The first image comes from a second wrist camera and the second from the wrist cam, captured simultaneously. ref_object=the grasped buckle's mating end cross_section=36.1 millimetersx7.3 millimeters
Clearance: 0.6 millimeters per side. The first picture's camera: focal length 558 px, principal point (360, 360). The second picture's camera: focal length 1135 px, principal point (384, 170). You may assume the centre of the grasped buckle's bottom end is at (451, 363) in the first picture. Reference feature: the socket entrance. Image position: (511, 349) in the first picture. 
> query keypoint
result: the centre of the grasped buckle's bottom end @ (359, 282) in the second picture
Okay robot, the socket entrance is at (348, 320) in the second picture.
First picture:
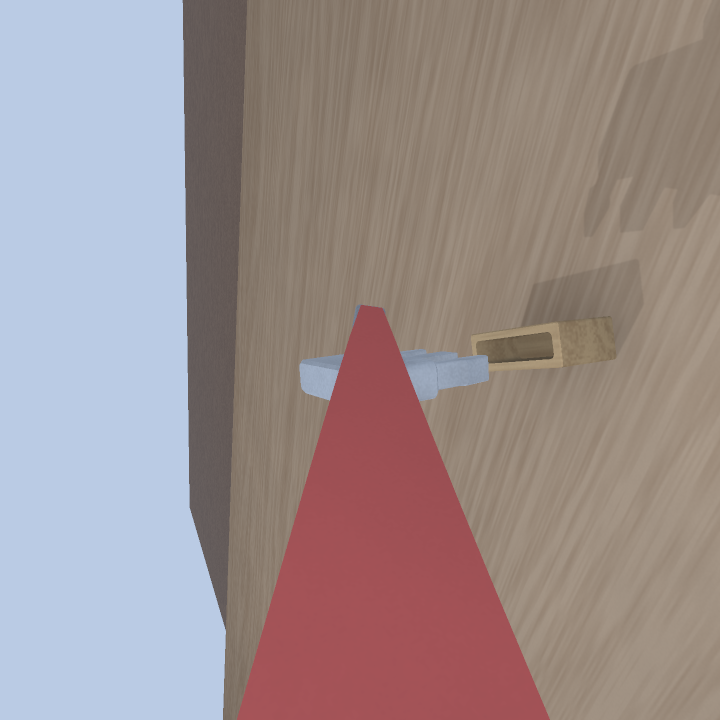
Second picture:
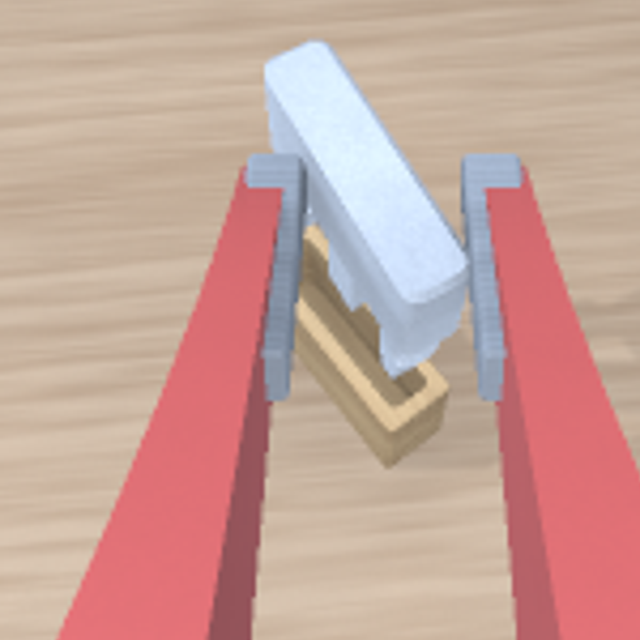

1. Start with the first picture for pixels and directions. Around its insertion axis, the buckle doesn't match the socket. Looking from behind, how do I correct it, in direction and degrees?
Counter-clockwise by 8°
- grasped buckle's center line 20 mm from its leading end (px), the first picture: (397, 372)
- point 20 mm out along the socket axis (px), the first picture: (463, 355)
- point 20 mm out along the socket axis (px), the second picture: (348, 274)
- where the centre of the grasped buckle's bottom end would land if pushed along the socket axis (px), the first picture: (523, 354)
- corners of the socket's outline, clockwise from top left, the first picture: (475, 341), (551, 331), (554, 358), (478, 364)
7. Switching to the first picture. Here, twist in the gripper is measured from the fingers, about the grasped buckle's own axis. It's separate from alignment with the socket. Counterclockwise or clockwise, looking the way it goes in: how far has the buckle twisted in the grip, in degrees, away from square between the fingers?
counterclockwise, 30 degrees
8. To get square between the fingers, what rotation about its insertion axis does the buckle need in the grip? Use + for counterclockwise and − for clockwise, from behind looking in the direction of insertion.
-30°
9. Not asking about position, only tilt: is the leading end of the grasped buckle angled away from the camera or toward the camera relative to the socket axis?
away
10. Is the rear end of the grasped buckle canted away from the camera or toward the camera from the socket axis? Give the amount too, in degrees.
3 degrees toward
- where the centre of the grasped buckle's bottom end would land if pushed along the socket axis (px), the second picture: (358, 349)
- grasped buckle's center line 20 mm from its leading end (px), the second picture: (361, 231)
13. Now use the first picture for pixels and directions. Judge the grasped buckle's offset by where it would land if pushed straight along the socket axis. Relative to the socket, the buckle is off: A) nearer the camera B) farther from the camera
A
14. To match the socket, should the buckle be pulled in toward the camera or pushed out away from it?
Pushed out
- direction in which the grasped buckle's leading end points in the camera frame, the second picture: [-0.03, 0.46, 0.89]
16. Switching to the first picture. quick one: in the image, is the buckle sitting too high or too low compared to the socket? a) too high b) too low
b
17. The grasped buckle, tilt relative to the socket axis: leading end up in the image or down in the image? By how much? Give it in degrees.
1 degree up
